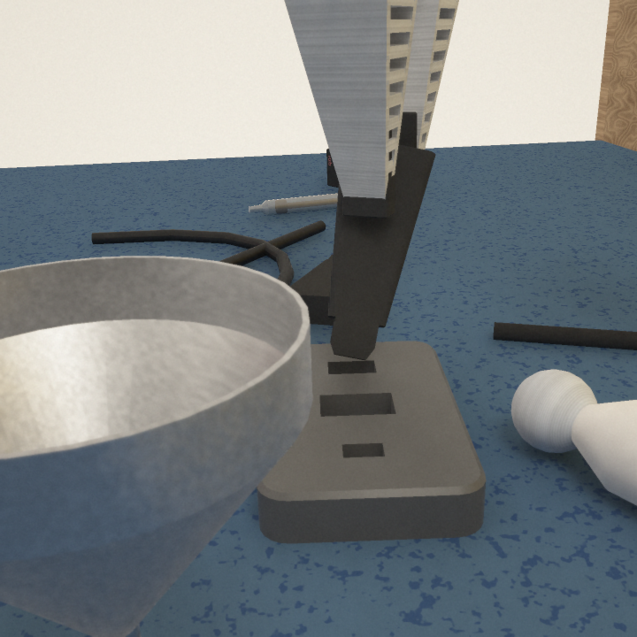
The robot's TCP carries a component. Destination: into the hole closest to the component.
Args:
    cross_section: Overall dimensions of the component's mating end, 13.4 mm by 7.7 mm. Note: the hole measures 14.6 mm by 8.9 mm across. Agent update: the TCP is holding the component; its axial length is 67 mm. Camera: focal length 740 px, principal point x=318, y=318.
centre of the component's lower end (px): x=349, y=357
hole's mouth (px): x=351, y=367
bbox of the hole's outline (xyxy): [327, 360, 376, 374]
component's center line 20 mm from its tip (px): x=361, y=293
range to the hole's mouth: 23.0 cm
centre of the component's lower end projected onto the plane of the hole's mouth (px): x=350, y=367

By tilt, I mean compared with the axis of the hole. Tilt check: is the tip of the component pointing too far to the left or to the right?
left

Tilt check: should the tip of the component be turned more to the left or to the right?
right

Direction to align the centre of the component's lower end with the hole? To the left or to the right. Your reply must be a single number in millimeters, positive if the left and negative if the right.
-1

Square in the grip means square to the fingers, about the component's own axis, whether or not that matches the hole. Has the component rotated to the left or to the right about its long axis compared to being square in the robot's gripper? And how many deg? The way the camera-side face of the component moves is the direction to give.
22° right

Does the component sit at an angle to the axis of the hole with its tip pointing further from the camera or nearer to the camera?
nearer

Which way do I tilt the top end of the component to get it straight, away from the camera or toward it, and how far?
Toward the camera, 28 degrees
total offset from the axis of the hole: 1 mm
